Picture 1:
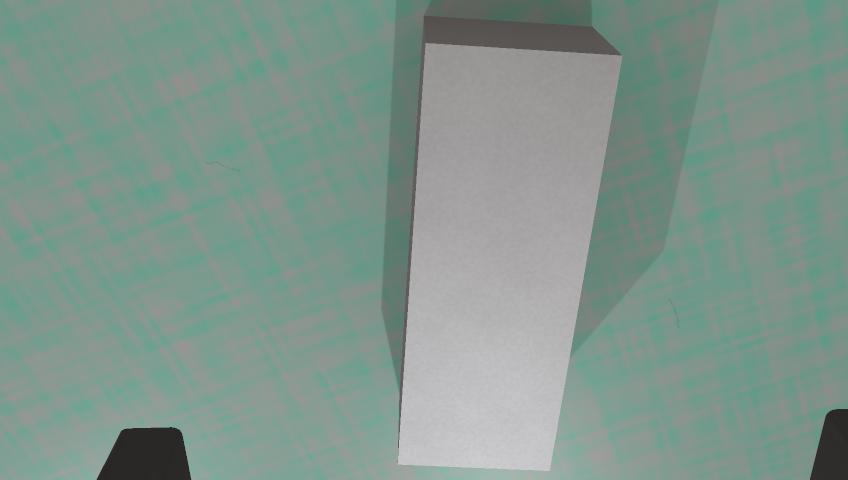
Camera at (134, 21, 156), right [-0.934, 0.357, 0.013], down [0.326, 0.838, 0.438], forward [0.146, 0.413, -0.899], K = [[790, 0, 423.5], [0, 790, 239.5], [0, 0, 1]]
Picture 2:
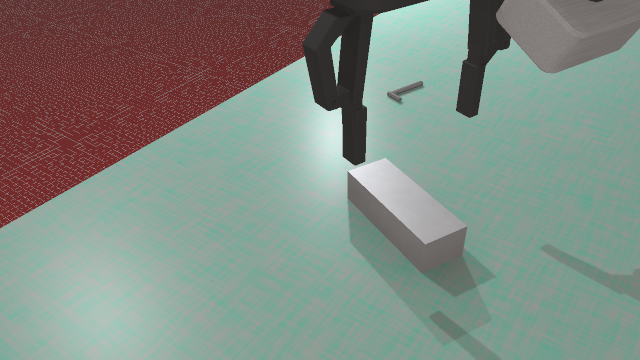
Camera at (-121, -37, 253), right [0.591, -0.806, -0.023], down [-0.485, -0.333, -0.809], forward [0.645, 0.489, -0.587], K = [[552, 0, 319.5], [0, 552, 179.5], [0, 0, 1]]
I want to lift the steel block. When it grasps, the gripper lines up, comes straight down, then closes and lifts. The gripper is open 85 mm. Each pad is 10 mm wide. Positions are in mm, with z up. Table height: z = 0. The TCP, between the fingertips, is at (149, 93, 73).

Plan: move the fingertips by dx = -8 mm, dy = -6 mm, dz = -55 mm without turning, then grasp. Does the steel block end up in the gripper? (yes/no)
yes

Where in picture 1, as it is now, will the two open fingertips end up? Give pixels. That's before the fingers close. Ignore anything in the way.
(283, 231) and (721, 220)

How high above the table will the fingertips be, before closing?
17 mm

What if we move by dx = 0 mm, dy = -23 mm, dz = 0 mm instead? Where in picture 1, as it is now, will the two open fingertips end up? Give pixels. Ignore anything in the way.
(98, 326) and (787, 308)
